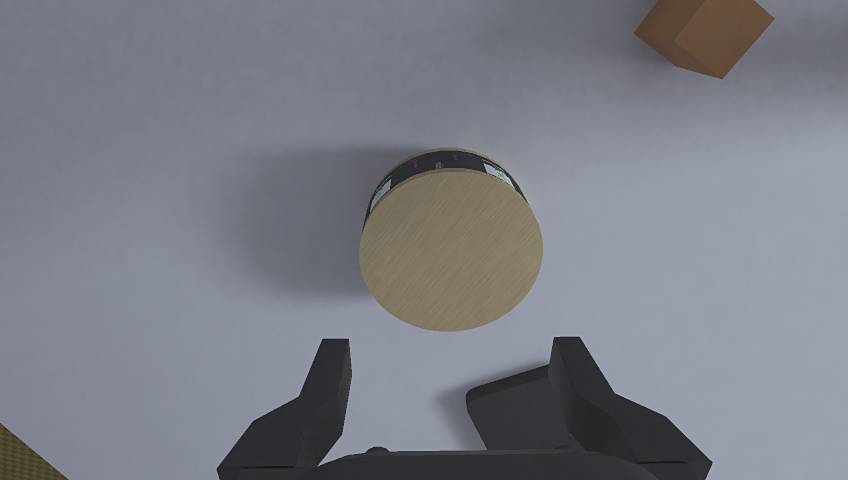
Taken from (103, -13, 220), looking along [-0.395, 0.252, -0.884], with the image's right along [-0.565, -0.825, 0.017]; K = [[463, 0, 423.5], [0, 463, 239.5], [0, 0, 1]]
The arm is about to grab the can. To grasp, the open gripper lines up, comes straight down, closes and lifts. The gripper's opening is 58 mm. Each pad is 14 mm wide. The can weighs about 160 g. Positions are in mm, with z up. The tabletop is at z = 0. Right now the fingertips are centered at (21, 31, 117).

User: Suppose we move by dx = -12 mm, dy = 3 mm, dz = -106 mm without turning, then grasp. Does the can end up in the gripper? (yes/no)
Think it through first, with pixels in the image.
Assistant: Open fingertips: (386, 229) and (501, 228)
Their height above the table: 11 mm
Way in: a finger hits the can at (508, 264).
Answer: no

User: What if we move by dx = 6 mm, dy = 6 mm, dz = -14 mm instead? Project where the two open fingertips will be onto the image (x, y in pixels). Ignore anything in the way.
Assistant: (327, 323) and (512, 322)

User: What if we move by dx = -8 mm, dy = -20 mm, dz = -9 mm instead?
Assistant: (423, 324) and (613, 322)

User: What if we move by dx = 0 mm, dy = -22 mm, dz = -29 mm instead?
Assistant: (412, 268) and (585, 267)

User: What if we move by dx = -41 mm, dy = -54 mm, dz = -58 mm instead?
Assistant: (537, 262) and (679, 261)

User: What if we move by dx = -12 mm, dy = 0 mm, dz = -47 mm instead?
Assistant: (384, 293) and (533, 292)

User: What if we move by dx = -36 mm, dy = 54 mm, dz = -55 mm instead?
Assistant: (322, 375) and (449, 373)

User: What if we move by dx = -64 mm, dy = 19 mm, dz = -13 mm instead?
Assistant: (422, 461) and (574, 460)
